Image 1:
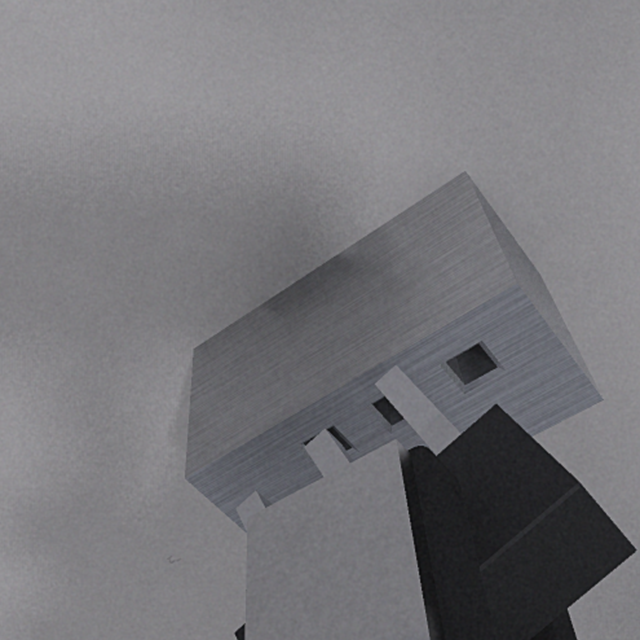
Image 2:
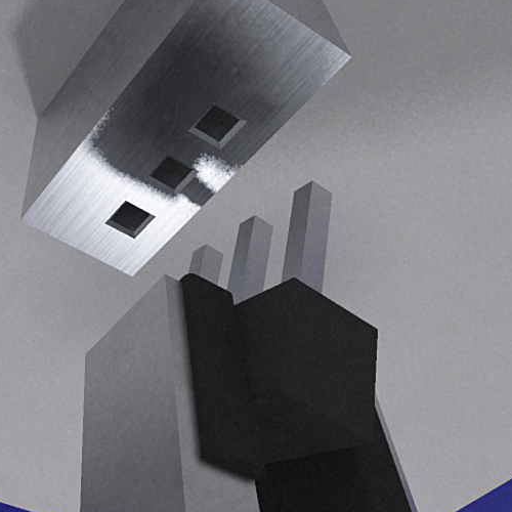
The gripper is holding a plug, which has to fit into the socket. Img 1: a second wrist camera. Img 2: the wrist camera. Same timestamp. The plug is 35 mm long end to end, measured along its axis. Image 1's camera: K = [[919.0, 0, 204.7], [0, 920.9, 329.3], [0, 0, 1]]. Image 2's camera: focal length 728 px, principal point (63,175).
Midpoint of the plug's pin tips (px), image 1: (322,445)
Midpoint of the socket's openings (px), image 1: (398,409)
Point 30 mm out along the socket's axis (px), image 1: (434,579)
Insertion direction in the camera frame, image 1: [0.03, -0.58, 0.82]
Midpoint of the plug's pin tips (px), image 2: (256,225)
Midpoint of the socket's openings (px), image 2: (171,175)
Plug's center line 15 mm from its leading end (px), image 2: (241,308)
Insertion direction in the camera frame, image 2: [0.07, -0.61, 0.79]
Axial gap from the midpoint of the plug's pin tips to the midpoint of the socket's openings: 12 mm
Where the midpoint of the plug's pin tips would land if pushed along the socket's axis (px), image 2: (246,178)
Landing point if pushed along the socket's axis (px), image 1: (316,387)

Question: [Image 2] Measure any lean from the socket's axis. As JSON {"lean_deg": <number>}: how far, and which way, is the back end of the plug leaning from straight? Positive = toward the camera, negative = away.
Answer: {"lean_deg": -10}

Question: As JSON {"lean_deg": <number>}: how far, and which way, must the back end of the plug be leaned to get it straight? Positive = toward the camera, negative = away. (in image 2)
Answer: {"lean_deg": 10}

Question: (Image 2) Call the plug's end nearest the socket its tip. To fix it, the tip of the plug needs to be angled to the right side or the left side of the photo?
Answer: It needs to be angled to the left side.

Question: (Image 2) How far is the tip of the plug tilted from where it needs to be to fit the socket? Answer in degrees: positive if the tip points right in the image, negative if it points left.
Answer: +17°

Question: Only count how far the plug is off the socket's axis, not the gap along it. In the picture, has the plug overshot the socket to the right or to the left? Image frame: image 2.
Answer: It has overshot to the right.

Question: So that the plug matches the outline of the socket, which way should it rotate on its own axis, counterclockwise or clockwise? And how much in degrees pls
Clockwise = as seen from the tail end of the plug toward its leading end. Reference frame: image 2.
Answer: 0 degrees

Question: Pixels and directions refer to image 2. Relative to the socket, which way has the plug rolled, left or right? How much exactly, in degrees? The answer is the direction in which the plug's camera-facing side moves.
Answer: 0 degrees
